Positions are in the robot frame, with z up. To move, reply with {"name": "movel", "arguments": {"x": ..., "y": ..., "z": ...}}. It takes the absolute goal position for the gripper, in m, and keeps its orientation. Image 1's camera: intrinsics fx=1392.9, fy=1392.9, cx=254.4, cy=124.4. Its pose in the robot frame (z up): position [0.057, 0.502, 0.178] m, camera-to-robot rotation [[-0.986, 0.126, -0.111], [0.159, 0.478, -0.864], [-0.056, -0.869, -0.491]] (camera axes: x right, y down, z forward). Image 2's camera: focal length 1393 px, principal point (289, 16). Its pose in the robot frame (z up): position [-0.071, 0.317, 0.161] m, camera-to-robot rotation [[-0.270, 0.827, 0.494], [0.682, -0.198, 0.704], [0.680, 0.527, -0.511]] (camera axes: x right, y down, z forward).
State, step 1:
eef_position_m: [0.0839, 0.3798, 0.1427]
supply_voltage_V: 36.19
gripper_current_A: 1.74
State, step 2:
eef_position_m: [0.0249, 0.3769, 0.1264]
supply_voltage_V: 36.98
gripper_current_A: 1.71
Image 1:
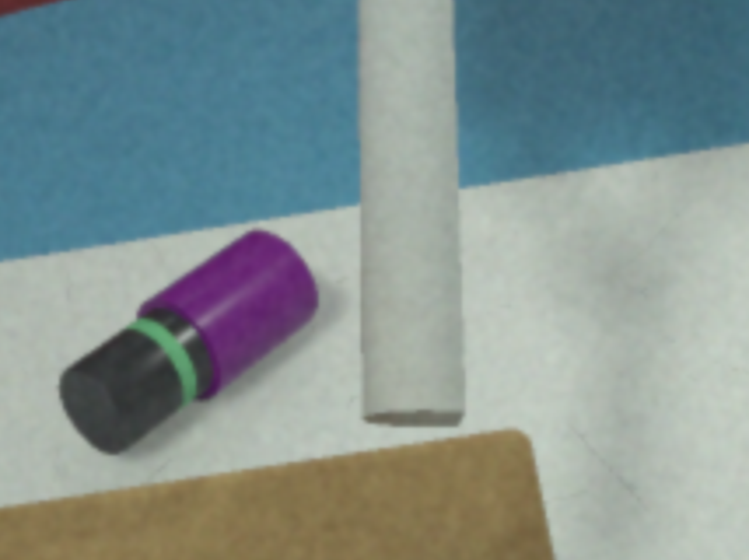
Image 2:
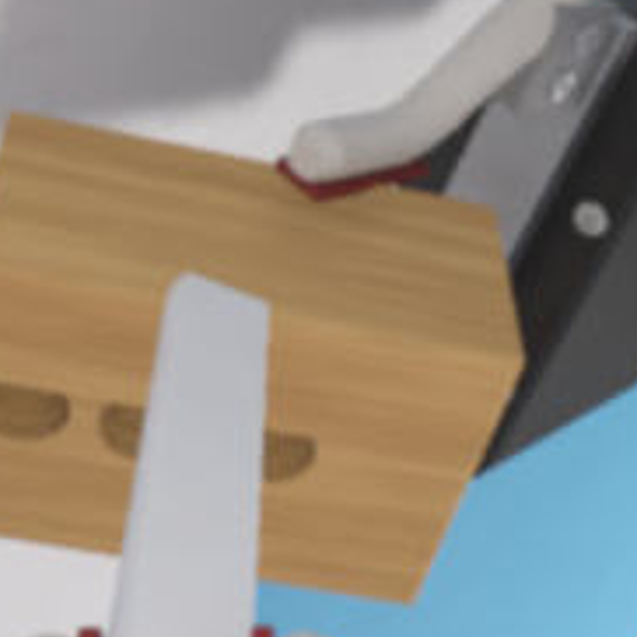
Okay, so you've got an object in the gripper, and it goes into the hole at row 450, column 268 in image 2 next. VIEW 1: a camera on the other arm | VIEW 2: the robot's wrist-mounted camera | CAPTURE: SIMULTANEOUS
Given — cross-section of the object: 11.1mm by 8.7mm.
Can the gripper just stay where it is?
{"name": "movel", "arguments": {"x": 0.0249, "y": 0.3769, "z": 0.1264}}

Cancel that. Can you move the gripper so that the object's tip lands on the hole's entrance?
{"name": "movel", "arguments": {"x": 0.0473, "y": 0.3873, "z": 0.1326}}

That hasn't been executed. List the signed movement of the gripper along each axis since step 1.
[-0.0590, -0.0029, -0.0163]
